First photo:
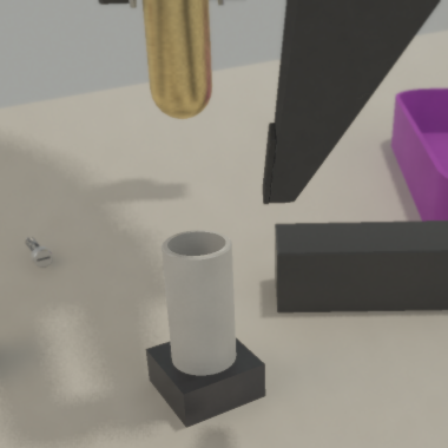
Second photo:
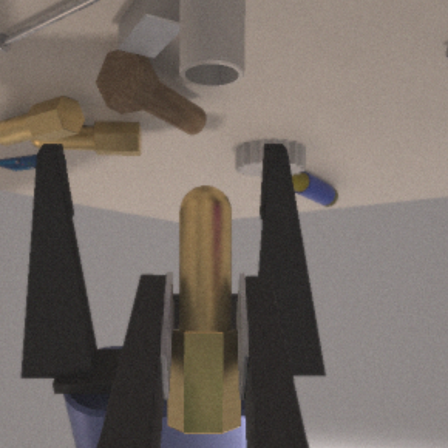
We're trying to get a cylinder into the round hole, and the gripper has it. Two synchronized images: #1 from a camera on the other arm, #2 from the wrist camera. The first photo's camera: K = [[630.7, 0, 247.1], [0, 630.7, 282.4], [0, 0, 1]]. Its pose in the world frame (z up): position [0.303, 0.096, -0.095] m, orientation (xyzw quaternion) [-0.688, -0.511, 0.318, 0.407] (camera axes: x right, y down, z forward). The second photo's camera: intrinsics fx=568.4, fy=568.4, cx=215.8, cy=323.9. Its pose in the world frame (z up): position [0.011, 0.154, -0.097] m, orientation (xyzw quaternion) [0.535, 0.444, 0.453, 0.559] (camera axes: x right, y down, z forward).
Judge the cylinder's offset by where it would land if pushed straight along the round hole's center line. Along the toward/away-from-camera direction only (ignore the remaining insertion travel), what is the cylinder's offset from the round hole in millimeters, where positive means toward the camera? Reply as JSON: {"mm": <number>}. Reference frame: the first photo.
{"mm": -3}
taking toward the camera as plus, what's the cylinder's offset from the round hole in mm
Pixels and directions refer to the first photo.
-3 mm
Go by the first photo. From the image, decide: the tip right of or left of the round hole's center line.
left
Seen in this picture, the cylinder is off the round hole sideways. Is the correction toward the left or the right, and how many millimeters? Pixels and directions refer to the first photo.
Toward the right, 1 mm
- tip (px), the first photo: (183,117)
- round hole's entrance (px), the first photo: (196,243)
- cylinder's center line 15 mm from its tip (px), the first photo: (178,48)
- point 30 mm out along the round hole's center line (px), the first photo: (188,121)
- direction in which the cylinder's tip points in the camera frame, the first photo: [0.02, 0.88, 0.47]
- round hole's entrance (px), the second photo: (212,75)
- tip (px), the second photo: (205,186)
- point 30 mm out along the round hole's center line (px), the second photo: (210,187)
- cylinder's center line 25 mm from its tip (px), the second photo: (205,280)
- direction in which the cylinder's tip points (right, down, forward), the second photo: [0.01, -1.00, -0.04]
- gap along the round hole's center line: 30 mm
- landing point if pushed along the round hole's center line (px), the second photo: (207,70)
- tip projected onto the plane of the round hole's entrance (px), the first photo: (191,239)
